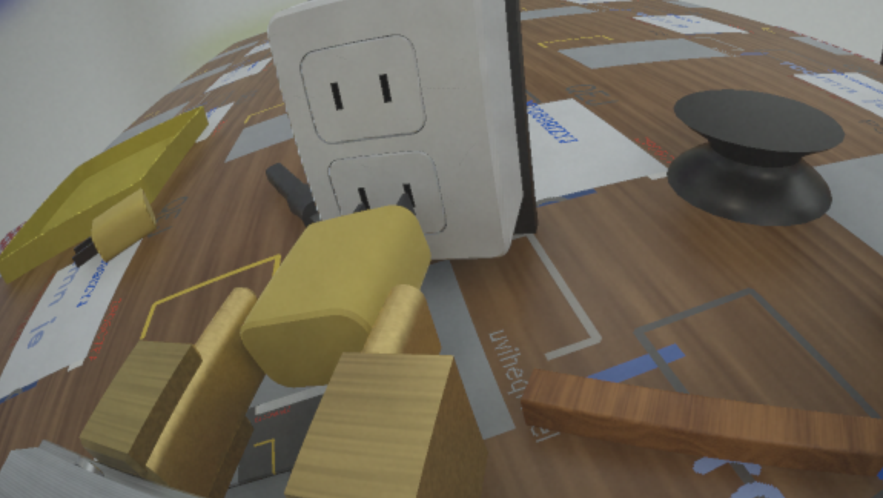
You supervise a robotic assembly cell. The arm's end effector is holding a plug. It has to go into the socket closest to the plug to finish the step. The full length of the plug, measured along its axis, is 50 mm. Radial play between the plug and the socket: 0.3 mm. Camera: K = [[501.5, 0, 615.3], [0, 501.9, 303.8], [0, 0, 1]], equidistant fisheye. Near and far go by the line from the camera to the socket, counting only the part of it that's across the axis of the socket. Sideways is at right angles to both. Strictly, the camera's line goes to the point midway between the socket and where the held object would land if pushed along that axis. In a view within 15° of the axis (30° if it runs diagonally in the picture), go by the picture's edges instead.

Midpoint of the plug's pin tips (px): [387, 208]
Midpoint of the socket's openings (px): [386, 197]
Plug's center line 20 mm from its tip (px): [360, 255]
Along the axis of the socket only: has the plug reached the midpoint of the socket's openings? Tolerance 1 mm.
Yes
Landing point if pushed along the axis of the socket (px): [388, 206]
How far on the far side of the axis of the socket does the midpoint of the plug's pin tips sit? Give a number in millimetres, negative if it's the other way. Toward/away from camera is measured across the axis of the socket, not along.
+2
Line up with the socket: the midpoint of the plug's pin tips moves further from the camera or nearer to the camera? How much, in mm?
2 mm nearer
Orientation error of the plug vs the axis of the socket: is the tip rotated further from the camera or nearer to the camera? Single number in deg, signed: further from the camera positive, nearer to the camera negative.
+1
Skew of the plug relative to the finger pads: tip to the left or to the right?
Left
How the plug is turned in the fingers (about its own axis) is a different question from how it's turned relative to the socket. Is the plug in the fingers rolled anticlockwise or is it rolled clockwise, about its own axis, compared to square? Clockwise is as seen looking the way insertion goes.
Anticlockwise
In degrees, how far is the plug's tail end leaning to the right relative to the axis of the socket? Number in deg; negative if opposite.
+1
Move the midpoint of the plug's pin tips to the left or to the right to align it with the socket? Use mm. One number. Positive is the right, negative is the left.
-2
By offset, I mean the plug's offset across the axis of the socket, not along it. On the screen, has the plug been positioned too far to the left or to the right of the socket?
It has been positioned too far to the right.
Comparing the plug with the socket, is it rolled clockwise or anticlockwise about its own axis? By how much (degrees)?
7° anticlockwise
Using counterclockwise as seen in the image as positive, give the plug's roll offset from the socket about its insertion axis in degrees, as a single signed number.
7
